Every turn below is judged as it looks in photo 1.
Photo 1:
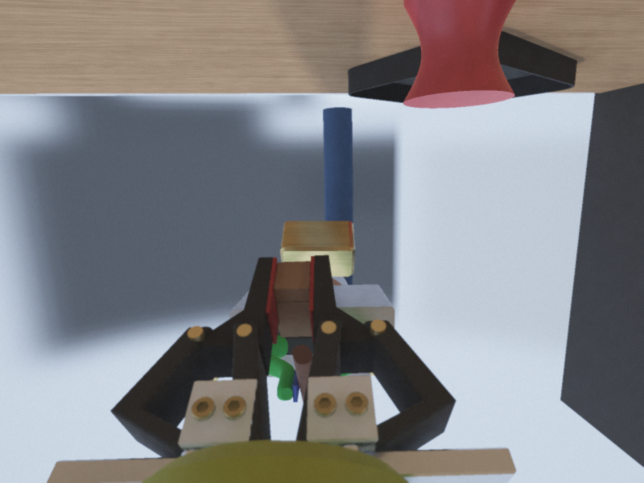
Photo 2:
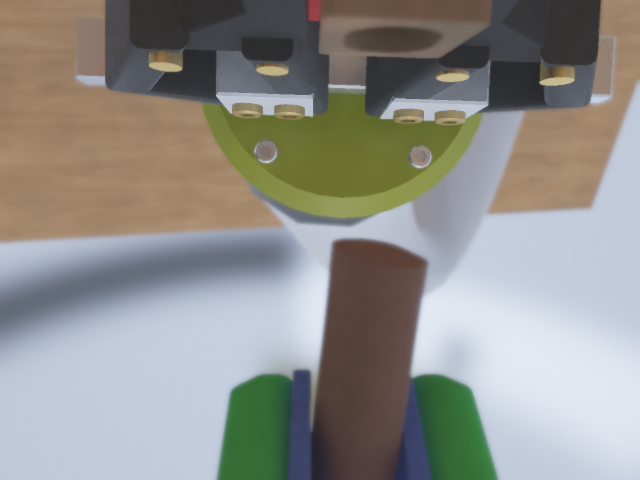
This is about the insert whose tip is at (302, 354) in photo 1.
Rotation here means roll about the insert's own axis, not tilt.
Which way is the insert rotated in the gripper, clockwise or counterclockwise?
counterclockwise
